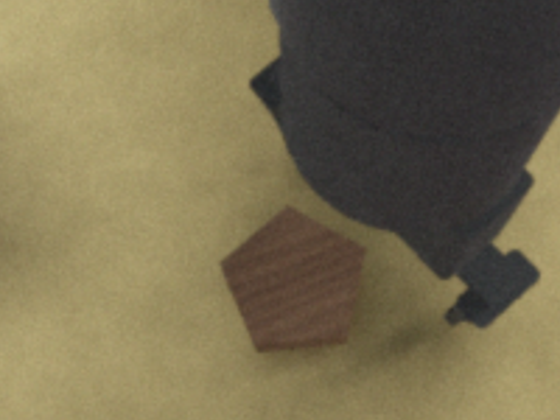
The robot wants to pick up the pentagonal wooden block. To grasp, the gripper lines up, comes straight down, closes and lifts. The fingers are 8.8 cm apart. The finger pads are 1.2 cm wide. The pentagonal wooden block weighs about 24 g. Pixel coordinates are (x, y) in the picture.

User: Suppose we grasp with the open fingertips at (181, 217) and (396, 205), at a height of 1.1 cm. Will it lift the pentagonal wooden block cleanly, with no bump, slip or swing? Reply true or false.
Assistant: false
